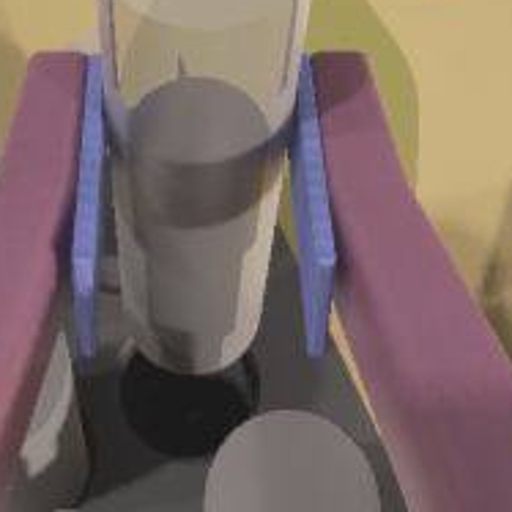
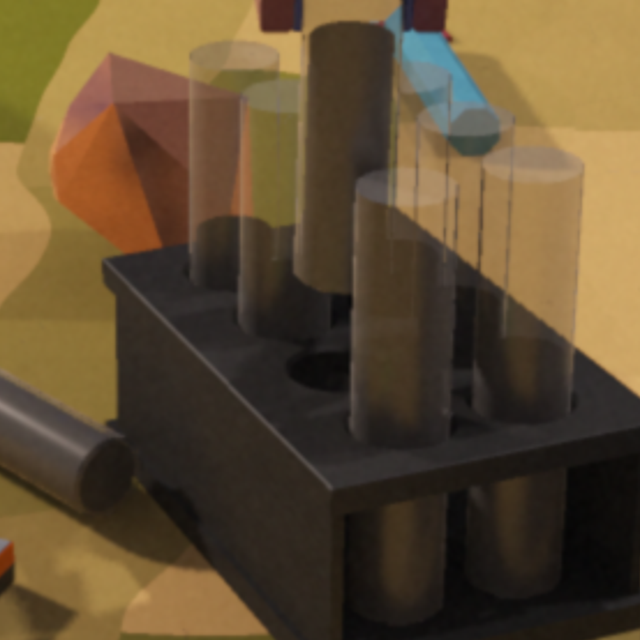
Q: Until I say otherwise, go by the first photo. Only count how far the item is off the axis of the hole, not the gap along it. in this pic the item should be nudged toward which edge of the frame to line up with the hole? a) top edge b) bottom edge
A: b

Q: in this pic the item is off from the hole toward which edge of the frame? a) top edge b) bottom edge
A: a

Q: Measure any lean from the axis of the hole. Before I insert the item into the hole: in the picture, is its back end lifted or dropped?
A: Lifted
